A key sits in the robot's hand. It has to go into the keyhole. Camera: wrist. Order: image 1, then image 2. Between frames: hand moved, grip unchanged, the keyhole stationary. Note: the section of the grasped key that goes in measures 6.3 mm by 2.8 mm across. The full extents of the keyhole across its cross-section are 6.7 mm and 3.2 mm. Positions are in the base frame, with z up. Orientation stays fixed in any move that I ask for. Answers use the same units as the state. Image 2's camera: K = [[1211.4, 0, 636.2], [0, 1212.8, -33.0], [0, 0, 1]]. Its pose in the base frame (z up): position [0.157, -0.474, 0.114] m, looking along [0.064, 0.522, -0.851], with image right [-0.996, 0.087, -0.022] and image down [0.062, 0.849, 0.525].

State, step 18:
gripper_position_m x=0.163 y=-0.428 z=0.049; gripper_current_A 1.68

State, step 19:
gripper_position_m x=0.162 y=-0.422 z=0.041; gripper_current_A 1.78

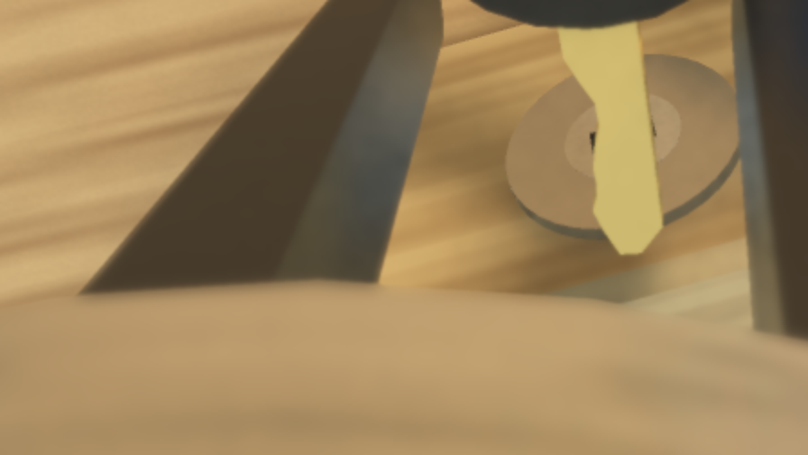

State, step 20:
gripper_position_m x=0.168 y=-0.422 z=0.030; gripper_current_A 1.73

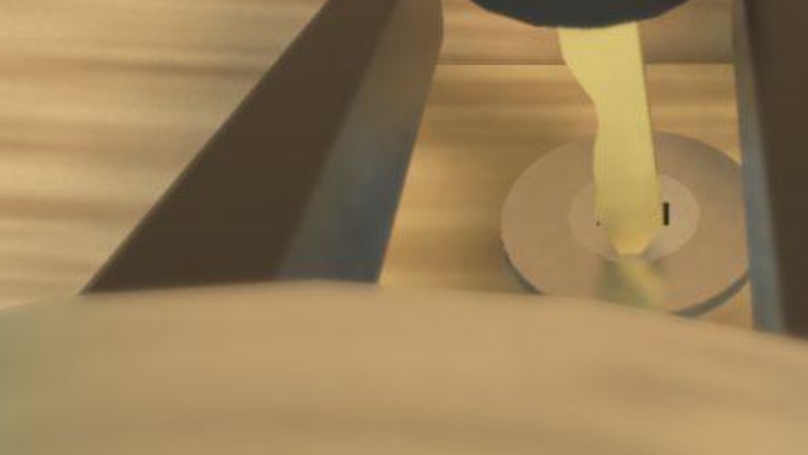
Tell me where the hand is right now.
x=0.168 y=-0.422 z=0.030

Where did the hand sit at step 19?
x=0.162 y=-0.422 z=0.041
